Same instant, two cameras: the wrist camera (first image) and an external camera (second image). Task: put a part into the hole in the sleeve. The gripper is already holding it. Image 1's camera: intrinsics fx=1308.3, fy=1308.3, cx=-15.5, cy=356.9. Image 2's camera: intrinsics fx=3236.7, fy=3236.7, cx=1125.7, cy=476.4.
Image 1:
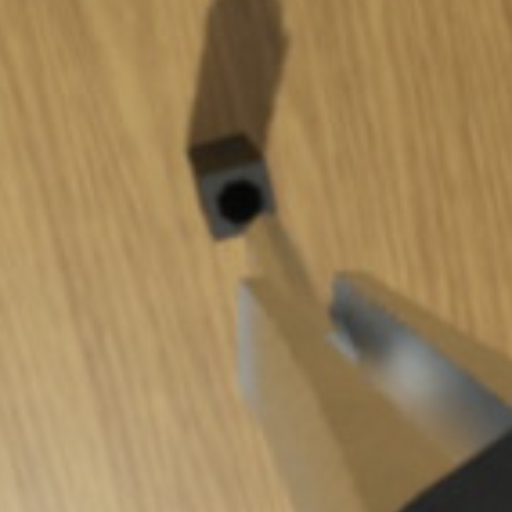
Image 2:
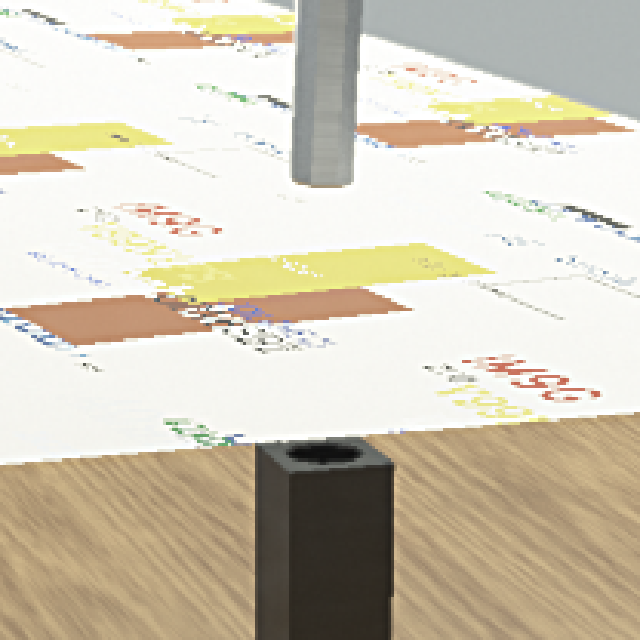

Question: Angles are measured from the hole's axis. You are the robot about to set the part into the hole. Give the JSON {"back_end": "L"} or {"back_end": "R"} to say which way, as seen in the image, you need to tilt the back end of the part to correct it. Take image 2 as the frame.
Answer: {"back_end": "L"}

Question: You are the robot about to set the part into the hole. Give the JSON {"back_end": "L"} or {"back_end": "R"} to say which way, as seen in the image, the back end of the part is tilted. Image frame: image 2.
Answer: {"back_end": "R"}

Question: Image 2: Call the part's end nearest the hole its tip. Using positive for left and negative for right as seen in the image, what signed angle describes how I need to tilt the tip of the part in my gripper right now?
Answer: -3°

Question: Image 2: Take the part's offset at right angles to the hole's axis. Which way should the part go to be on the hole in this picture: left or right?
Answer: right
